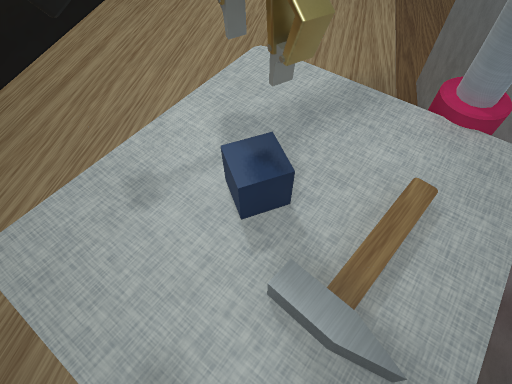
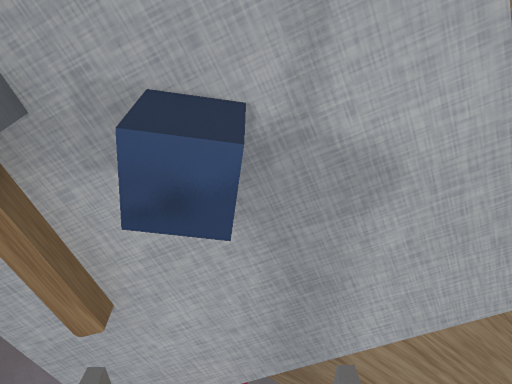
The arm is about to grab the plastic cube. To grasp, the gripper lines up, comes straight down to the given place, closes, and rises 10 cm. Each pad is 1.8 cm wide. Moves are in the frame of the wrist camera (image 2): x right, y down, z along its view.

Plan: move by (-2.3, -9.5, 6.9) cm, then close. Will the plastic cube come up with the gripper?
Yes

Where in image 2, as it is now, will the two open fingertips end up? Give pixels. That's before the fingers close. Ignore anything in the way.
(118, 121) and (257, 120)
